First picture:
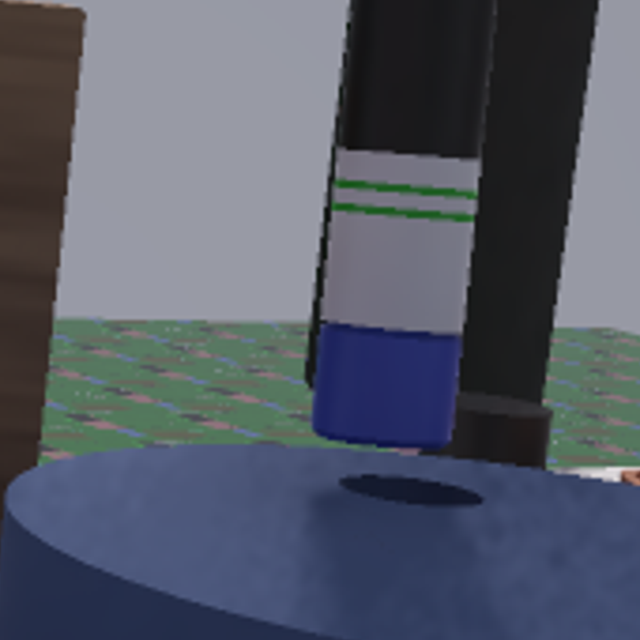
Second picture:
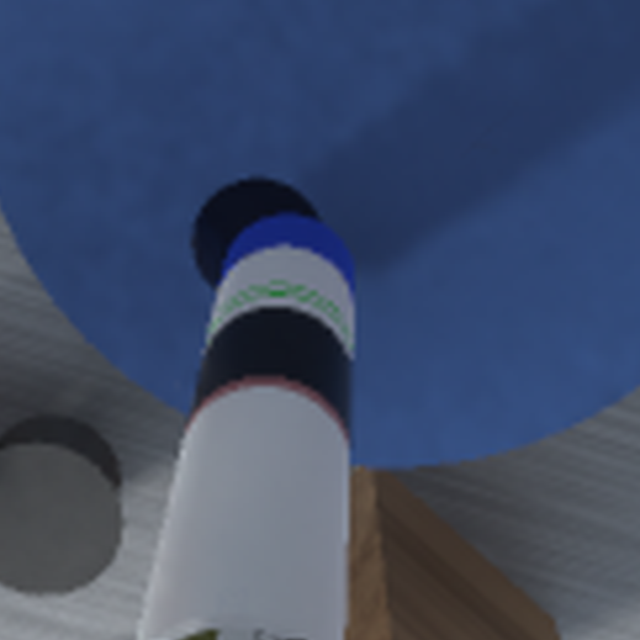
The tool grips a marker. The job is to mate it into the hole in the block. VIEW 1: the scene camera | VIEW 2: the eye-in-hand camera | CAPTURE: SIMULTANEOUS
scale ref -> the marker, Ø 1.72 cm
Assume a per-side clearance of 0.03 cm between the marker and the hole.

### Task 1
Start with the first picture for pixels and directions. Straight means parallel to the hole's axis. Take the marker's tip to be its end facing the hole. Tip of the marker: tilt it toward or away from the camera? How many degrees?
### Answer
Away, 4°
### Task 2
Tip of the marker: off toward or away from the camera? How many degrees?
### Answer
Toward, 4°
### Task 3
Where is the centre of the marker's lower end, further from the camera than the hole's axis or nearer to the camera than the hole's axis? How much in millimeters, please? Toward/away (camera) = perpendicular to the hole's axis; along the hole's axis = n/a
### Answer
Nearer, 2.2 mm
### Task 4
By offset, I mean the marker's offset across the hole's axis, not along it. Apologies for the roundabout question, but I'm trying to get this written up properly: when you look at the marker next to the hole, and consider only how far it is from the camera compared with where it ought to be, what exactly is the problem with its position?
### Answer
It's too close to the camera
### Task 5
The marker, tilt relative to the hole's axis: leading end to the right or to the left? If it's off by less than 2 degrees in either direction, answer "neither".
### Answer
neither
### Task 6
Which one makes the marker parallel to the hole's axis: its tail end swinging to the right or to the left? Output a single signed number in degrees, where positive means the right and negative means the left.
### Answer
2
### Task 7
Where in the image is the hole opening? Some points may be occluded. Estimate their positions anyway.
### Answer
[411, 490]
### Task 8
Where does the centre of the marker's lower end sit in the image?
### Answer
[379, 441]
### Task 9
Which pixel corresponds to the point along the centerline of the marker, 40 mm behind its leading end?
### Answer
[413, 112]
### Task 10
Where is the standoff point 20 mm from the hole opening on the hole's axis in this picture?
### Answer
[432, 330]
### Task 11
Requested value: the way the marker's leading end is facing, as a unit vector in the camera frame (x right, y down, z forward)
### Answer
[-0.08, 0.99, 0.11]
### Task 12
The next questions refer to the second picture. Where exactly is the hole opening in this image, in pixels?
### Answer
[257, 242]
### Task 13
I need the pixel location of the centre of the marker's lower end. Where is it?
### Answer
[289, 274]
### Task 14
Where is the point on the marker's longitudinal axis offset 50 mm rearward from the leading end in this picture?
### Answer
[269, 432]
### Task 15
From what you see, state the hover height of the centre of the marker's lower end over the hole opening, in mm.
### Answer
6.0 mm
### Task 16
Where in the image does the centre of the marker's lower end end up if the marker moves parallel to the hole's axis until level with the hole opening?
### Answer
[289, 262]
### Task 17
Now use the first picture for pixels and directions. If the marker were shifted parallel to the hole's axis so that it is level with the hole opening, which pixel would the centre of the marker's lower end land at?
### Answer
[373, 489]
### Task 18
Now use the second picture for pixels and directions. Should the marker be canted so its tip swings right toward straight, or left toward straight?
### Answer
Left
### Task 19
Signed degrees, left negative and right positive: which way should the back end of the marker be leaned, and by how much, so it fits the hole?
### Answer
+2°
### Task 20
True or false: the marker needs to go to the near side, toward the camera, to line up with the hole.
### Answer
True
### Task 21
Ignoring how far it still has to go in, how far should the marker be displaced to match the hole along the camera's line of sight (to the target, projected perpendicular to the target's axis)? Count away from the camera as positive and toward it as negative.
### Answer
-2.6 mm
